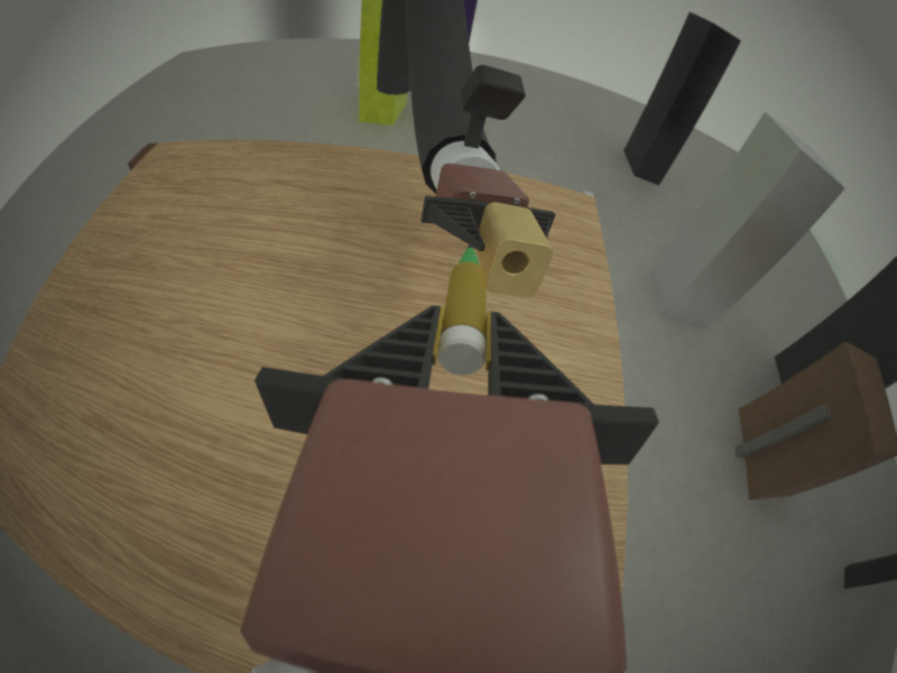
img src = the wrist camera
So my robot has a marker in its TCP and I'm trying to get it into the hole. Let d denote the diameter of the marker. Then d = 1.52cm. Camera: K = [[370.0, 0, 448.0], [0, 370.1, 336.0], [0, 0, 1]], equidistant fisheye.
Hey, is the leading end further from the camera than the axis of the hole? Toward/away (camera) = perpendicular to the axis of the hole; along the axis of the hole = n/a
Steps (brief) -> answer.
Leading end at (470, 244), hole at (515, 263)
Gap along the axis ≈ 11.4 mm
Pushed straight in, it lands at (467, 233)
Its miss has a component of 42.0 px nearer to the camera
Scale that way ≈ 1.54 px/mm
Offset = 42.0 / 1.54 = 27.3 mm
So: no
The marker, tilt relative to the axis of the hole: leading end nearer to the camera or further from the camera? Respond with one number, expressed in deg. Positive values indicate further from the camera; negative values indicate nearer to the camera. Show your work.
Leading end at (470, 244)
50 mm back along its center line: (466, 297)
If it were straight, that would be at (485, 309)
The difference has a component of 15.2 px nearer to the camera
At about 1.97 px/mm, that's 15.2 / 1.97 = 7.7 mm
Its tail end leans asin(7.7 / 50) = 9° that way, so its leading end points further from the camera
So: 9
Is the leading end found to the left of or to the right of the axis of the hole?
left
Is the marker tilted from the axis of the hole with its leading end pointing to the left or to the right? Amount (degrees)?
right, 6°
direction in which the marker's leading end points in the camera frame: [0.08, -0.62, 0.78]
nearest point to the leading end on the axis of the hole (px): (519, 274)
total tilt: 11°
